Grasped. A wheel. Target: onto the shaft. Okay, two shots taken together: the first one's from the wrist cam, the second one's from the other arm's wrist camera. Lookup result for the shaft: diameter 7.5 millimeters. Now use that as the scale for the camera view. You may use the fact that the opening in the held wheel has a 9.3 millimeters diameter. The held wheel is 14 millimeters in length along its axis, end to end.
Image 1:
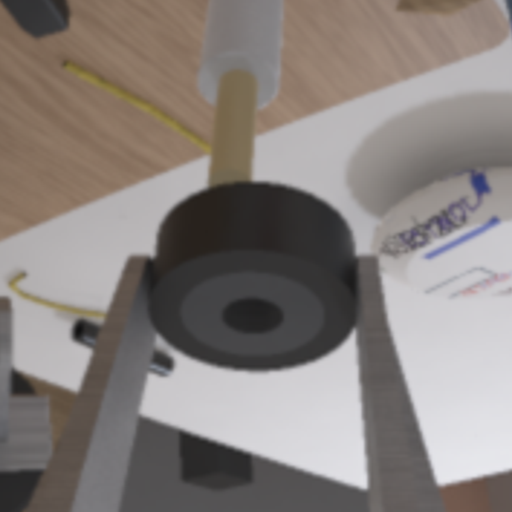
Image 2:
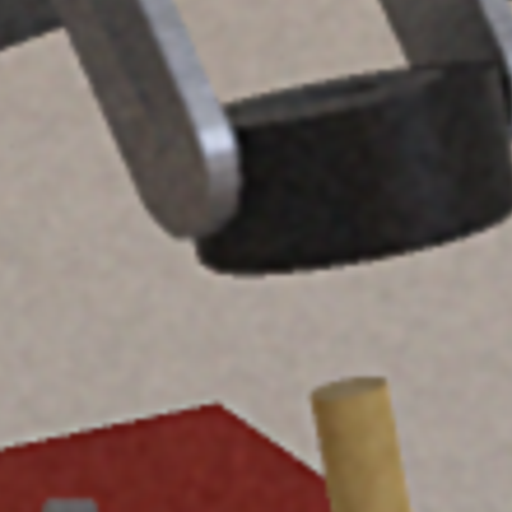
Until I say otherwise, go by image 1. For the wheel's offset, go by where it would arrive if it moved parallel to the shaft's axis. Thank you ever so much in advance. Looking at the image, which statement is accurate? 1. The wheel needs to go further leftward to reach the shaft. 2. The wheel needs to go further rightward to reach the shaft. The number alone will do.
1
